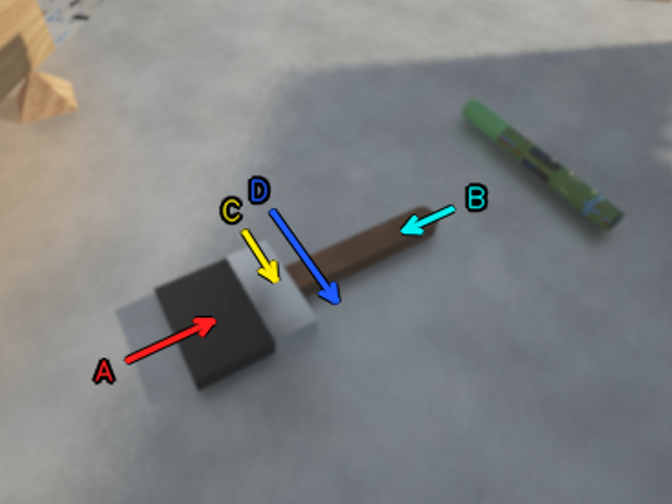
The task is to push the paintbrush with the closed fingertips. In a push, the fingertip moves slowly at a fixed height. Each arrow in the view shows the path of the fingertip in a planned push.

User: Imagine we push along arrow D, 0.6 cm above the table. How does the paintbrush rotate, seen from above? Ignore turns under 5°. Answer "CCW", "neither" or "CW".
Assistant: CW
